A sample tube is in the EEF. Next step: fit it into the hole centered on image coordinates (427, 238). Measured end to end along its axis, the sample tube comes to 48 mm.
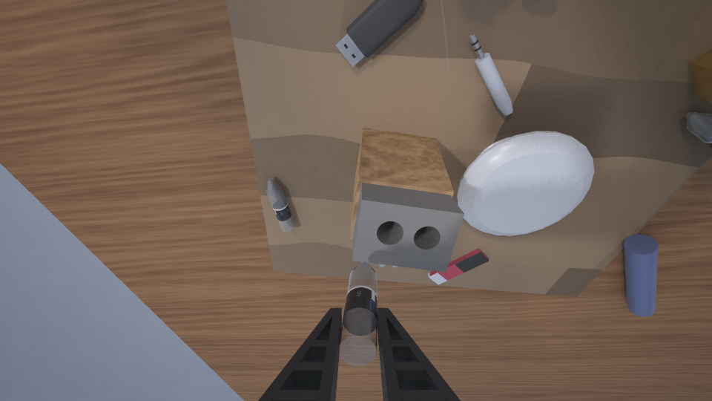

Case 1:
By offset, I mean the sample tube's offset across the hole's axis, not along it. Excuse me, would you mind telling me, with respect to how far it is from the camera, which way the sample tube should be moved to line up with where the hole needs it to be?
Nearer the camera
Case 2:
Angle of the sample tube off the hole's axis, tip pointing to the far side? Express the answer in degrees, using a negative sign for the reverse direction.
4
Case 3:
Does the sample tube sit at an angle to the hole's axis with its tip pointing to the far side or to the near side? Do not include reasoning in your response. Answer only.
far side
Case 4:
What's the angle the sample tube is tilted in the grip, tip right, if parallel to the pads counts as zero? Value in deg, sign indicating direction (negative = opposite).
3
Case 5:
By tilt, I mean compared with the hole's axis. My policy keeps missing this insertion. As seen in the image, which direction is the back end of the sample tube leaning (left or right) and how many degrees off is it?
Left, 2 degrees
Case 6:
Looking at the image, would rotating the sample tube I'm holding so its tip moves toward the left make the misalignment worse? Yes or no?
No
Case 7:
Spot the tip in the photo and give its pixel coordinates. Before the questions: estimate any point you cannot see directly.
(364, 264)
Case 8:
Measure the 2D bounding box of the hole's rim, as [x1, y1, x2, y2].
[413, 226, 440, 249]
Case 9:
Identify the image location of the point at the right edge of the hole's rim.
(440, 235)
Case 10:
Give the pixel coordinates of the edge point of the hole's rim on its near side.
(425, 226)
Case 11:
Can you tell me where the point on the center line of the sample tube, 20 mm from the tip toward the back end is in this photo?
(362, 291)
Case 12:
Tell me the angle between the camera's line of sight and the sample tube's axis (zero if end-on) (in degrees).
31°
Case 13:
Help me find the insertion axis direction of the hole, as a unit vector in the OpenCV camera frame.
[0.00, -0.38, 0.92]
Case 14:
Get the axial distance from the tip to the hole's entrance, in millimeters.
5.9 mm
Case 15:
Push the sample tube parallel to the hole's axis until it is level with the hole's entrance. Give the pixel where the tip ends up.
(364, 256)
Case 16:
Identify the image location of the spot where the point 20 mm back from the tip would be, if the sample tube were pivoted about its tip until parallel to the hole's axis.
(365, 294)
